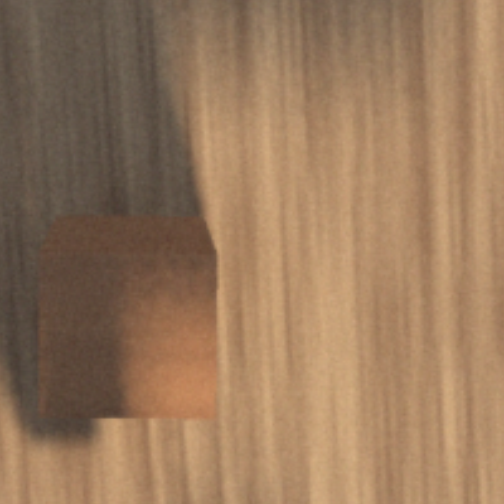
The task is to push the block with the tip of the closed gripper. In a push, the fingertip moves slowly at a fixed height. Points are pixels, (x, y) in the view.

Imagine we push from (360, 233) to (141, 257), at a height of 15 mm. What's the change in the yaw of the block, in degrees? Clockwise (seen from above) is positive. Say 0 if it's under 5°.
-31
